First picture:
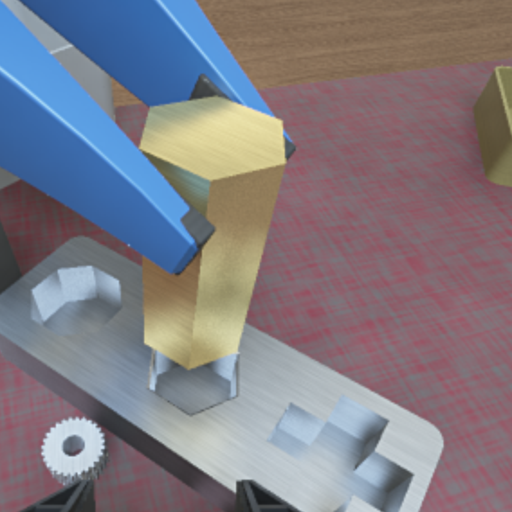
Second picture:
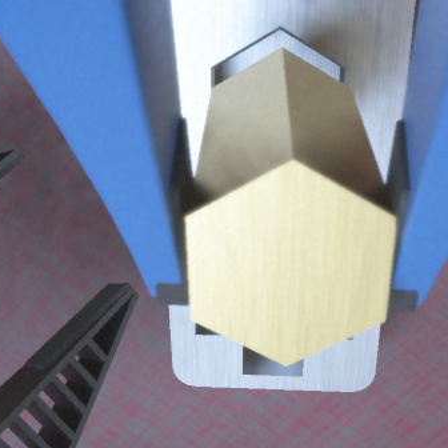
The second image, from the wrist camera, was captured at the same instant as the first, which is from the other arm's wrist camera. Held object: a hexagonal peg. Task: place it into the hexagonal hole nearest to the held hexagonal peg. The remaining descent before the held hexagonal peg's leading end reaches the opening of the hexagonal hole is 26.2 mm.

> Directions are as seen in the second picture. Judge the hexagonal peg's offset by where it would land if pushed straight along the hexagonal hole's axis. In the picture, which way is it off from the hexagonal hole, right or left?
right
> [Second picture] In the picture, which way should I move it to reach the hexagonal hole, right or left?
left
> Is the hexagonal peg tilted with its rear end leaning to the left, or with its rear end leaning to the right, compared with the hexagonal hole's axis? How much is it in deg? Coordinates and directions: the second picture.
Right, 2°
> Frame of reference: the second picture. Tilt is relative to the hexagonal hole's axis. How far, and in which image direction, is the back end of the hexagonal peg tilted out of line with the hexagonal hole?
2° to the right
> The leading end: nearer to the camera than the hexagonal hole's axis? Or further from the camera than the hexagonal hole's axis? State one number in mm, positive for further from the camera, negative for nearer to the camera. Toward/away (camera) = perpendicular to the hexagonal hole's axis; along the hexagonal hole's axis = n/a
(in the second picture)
-3
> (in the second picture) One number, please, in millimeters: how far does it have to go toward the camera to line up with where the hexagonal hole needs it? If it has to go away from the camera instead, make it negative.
-3 mm
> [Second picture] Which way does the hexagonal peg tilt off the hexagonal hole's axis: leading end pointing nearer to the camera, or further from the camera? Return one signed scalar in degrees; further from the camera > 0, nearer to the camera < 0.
0
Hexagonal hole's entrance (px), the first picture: (194,369)
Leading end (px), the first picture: (192,326)
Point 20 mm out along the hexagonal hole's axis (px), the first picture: (196,342)
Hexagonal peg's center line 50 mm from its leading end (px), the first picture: (205,213)
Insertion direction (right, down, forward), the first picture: [-0.03, 0.55, 0.83]
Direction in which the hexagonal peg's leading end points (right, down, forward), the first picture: [-0.06, 0.58, 0.81]
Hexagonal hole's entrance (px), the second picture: (278,107)
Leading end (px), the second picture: (280,127)
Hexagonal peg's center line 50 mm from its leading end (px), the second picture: (285,213)
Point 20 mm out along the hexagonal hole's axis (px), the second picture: (276,131)
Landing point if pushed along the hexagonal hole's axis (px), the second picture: (282,97)
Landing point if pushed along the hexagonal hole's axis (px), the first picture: (189,364)
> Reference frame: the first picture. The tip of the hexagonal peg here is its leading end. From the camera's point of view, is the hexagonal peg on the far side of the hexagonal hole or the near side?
The far side
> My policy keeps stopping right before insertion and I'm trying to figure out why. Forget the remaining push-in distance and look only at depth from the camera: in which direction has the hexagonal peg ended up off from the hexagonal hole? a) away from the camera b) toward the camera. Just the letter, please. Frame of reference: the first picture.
a
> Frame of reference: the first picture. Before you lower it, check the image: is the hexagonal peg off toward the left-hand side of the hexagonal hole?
Yes
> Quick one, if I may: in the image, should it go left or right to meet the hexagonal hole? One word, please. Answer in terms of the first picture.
right
